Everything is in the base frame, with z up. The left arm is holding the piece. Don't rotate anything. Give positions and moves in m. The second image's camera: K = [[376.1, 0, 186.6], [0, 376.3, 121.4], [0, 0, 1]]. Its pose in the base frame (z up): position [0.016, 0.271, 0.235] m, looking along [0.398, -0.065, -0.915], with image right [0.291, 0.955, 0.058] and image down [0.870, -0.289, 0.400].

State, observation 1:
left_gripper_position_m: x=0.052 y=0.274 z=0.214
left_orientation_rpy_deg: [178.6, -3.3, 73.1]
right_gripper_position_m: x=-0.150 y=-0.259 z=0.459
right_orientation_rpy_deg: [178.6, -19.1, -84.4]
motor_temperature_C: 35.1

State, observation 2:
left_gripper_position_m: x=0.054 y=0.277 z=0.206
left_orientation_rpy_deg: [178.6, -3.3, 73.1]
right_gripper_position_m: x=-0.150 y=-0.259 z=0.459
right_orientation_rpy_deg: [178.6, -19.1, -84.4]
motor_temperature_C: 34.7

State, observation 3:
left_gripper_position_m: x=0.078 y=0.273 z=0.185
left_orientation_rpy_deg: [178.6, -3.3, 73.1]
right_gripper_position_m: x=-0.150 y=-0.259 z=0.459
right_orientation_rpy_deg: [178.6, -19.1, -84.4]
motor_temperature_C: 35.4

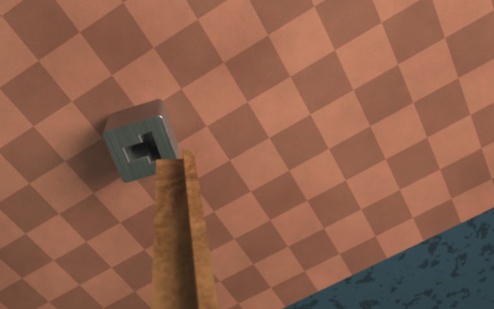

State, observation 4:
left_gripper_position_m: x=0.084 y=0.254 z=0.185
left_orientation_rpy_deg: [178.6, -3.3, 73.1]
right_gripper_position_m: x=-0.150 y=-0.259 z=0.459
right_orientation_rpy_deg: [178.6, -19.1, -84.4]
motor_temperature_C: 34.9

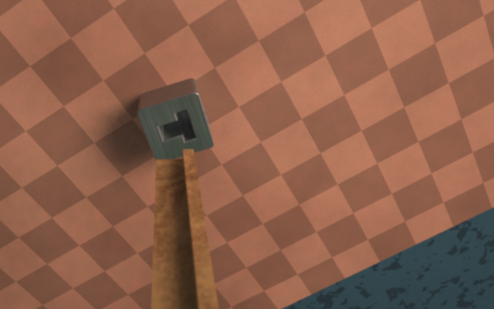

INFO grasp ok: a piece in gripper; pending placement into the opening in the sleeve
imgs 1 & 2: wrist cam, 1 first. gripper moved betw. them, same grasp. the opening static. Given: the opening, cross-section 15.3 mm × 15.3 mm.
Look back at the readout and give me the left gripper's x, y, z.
x=0.084 y=0.254 z=0.185
